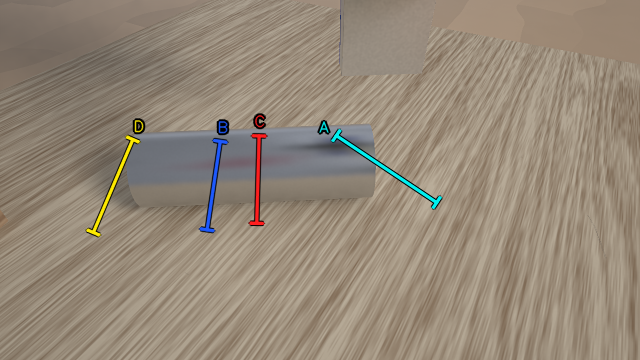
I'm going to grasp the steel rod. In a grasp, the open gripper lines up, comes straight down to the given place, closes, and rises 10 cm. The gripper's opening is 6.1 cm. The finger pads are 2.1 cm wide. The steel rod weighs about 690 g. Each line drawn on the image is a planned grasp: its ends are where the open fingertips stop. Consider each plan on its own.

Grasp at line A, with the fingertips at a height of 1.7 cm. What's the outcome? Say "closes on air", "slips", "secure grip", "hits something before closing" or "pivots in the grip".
hits something before closing

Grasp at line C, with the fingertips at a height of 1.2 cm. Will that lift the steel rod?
Yes

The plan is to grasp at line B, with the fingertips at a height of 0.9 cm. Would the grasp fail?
No.
